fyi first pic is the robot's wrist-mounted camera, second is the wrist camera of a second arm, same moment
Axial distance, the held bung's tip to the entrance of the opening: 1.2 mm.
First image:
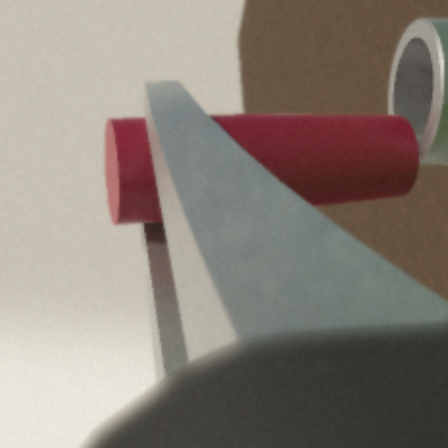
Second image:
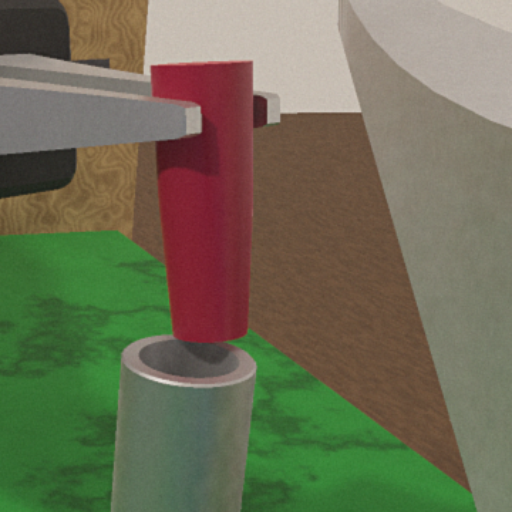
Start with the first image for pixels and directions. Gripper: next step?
Swing the held bung's back end 4° up in the image and 8° away from the camera, pivoting on its tip. Move the held bung 10.1 mm up in the image and 1.1 mm toward the camera. Then slide it straight in.
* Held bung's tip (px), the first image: (397, 155)
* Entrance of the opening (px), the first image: (412, 91)
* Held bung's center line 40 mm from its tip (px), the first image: (146, 170)
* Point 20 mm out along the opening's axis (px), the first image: (279, 89)
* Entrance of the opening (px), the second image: (189, 358)
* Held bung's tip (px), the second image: (210, 333)
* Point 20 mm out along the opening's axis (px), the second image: (199, 242)
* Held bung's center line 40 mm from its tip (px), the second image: (202, 97)
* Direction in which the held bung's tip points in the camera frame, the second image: [0.04, 0.97, 0.25]
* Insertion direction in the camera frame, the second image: [-0.07, 0.93, 0.35]
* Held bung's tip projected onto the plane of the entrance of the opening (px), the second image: (209, 339)
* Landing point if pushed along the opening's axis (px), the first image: (405, 155)

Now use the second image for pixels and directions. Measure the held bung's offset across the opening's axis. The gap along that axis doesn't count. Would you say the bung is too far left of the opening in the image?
No
